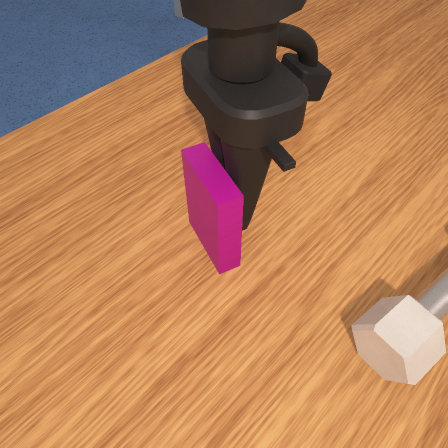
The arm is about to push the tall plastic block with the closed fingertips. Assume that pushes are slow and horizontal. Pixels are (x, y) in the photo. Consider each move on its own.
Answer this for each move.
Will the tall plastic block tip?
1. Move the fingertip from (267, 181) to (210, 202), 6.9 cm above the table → Yes.
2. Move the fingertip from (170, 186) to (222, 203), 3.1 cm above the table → No.
